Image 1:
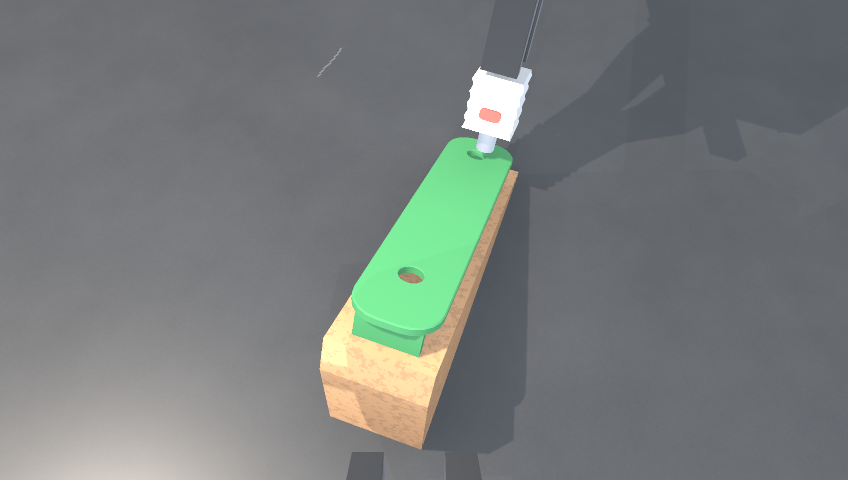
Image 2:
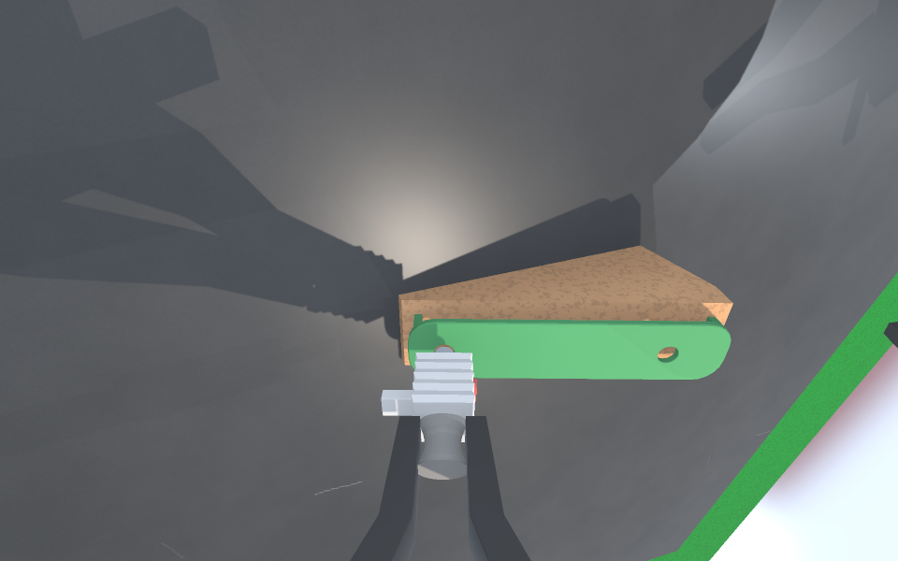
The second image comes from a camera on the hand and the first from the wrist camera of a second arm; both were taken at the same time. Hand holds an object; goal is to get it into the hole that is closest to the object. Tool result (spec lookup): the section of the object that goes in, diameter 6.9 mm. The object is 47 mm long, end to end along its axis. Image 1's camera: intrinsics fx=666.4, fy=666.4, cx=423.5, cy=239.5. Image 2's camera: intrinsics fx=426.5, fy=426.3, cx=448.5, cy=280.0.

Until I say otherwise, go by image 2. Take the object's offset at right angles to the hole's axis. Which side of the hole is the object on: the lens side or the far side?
the lens side

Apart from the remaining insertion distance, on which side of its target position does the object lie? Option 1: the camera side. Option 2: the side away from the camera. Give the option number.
1
